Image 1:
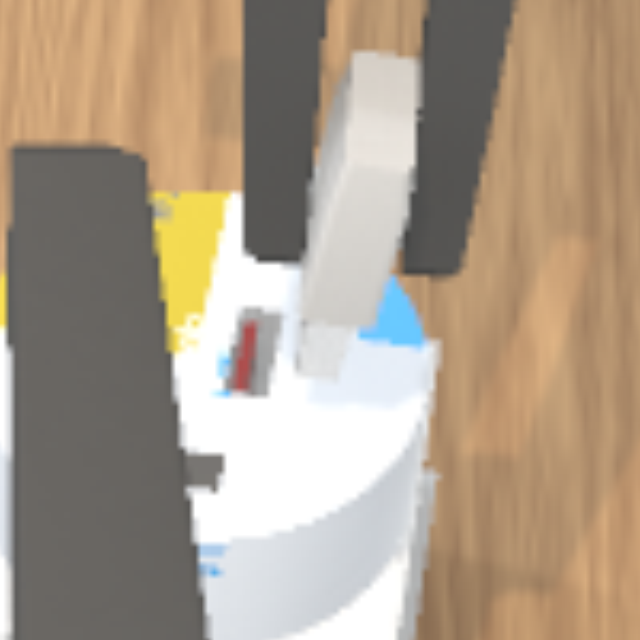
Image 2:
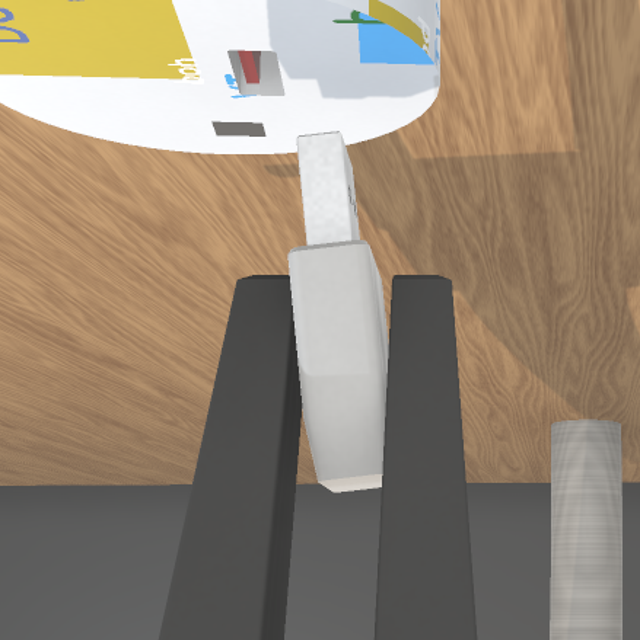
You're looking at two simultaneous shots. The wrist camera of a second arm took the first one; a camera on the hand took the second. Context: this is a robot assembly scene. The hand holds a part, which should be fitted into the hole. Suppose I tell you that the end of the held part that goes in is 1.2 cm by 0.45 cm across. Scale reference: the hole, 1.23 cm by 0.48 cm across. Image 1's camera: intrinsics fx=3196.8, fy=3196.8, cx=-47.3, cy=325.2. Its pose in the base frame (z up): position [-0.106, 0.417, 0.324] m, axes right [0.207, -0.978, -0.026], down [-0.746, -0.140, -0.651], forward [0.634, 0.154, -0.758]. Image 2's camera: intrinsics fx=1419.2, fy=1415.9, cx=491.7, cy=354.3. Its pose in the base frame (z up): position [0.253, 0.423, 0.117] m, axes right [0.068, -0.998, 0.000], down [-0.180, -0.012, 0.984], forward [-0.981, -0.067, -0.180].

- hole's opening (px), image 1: [253, 351]
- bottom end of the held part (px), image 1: [319, 336]
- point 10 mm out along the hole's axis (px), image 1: [258, 289]
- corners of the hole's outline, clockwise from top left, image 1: [240, 305], [284, 311], [267, 398], [222, 391]
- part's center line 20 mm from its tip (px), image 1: [354, 210]
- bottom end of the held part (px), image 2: [325, 151]
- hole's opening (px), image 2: [257, 74]
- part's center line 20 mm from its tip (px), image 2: [344, 339]
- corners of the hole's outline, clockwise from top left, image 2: [226, 50], [276, 51], [285, 96], [240, 95]
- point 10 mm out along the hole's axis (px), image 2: [254, 167]
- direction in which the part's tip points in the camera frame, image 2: [-0.12, -0.98, 0.17]
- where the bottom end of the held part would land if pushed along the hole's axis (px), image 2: [326, 85]
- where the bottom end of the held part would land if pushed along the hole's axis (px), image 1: [314, 380]
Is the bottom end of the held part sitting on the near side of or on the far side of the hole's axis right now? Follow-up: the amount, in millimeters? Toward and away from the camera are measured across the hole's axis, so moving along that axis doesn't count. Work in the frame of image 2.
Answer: 2.2 mm to the far side
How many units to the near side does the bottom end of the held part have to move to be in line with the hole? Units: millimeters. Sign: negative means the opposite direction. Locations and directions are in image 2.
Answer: 2.2
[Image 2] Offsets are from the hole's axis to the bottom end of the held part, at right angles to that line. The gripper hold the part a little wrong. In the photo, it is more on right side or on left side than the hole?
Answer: Right side
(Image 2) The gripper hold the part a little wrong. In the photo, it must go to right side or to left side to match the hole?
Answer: Left side
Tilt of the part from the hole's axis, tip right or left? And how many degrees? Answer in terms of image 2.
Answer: 7° left
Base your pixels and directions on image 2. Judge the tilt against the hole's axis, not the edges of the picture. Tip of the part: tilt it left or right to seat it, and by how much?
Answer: Right by 7°
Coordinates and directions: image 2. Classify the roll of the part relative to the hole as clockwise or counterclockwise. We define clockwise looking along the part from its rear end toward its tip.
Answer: counterclockwise
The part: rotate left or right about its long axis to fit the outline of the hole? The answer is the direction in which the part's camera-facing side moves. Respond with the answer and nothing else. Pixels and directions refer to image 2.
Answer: right
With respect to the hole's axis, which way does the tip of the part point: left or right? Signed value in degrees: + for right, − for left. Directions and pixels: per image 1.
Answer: -7
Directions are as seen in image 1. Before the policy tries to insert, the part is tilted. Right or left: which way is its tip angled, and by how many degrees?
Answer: Left, 7 degrees
